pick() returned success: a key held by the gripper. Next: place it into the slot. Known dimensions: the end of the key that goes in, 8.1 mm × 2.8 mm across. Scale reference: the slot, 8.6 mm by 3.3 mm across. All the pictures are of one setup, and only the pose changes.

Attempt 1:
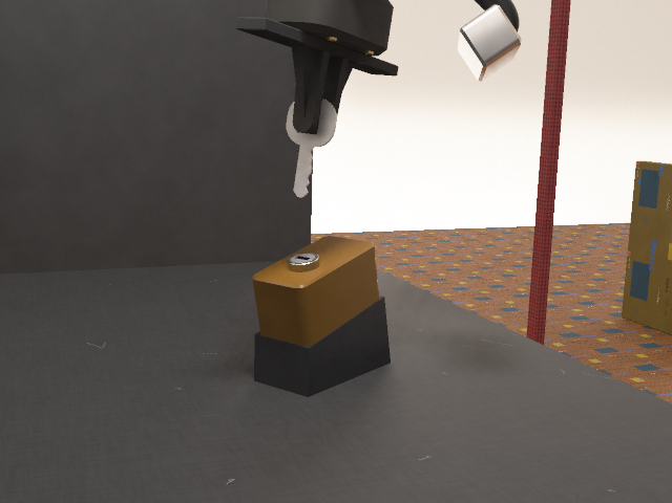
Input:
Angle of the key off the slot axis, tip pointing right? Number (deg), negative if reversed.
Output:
-15.6

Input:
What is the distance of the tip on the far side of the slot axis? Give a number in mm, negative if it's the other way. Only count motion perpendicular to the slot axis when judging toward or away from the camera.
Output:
-3.1
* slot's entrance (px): [302, 258]
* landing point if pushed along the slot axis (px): [308, 259]
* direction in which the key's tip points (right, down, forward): [-0.15, 0.98, 0.09]
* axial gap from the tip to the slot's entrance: 36.7 mm

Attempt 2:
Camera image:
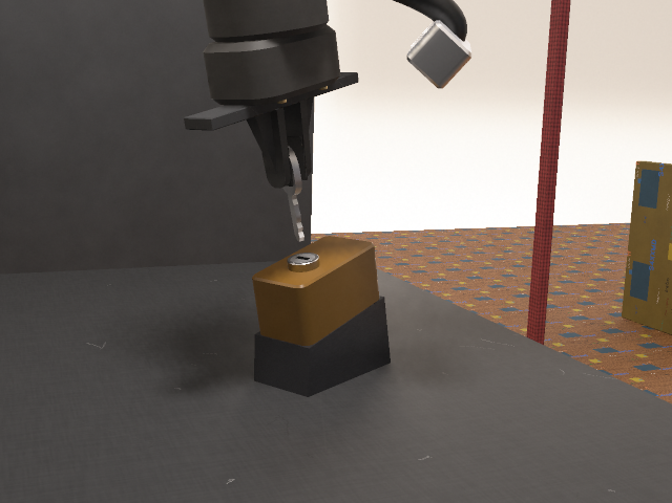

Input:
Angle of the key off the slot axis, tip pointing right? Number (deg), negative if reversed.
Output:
2.7

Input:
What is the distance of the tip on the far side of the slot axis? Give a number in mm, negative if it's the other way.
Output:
0.0
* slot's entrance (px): [302, 258]
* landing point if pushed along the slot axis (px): [302, 258]
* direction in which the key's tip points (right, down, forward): [0.15, 0.93, 0.34]
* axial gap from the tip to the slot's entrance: 10.6 mm

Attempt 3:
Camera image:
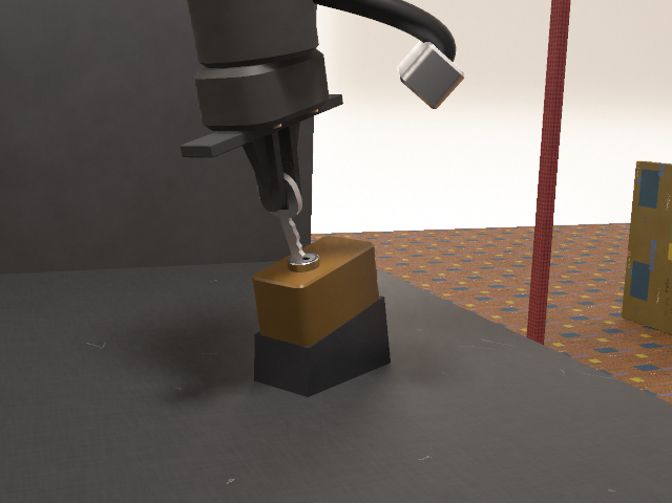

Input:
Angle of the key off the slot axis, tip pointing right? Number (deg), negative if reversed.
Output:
9.3

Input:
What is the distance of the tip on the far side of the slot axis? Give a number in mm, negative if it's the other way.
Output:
-2.1
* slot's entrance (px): [302, 258]
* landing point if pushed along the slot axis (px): [300, 259]
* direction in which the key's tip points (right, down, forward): [0.25, 0.85, 0.46]
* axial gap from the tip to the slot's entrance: 0.5 mm

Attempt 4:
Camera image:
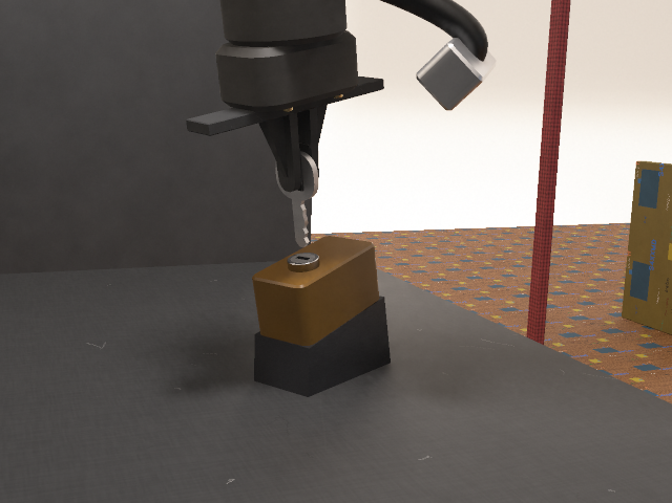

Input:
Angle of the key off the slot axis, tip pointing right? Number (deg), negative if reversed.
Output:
-1.8

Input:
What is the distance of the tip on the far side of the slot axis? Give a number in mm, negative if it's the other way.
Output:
-4.7
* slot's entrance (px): [302, 258]
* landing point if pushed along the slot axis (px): [305, 260]
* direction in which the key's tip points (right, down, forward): [0.07, 0.92, 0.38]
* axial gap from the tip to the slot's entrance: 8.7 mm

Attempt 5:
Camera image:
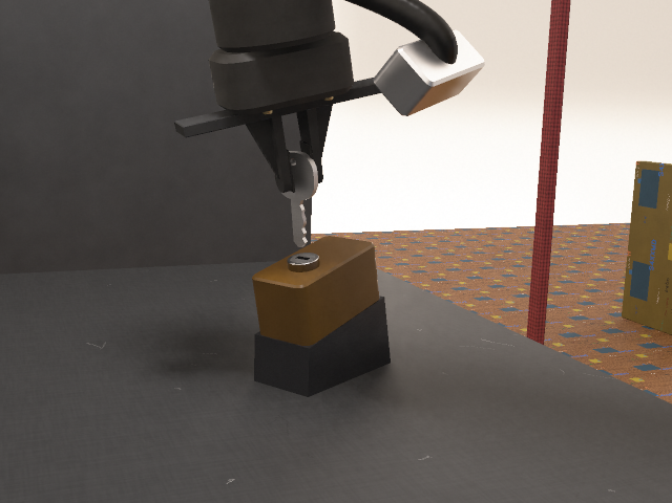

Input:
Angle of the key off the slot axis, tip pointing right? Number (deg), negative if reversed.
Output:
-3.1

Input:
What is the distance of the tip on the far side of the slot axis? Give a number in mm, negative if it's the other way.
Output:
3.1
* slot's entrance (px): [302, 258]
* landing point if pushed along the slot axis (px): [302, 256]
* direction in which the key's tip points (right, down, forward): [0.05, 0.94, 0.33]
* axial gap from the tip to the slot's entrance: 6.0 mm

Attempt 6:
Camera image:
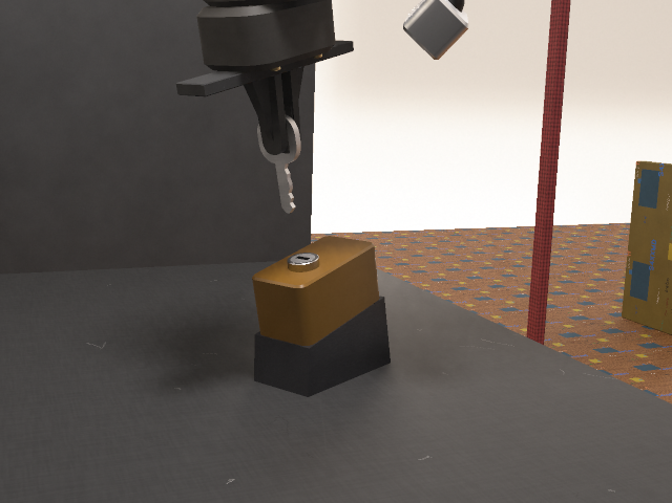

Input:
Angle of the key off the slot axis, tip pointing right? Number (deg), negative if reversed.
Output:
0.9

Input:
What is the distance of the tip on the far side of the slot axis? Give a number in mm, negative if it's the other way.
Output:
0.6
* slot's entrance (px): [302, 258]
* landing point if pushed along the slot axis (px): [295, 258]
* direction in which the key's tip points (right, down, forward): [0.12, 0.94, 0.31]
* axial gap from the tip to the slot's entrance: 27.7 mm

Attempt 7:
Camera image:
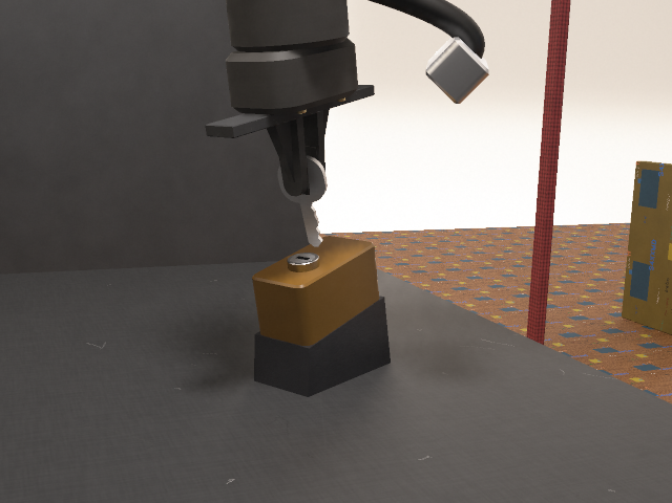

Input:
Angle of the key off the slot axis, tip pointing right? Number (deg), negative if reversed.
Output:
5.0

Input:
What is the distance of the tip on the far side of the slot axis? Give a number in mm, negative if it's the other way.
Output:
7.7
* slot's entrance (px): [302, 258]
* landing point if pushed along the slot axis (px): [317, 251]
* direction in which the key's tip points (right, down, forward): [0.18, 0.88, 0.43]
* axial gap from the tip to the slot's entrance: 3.6 mm
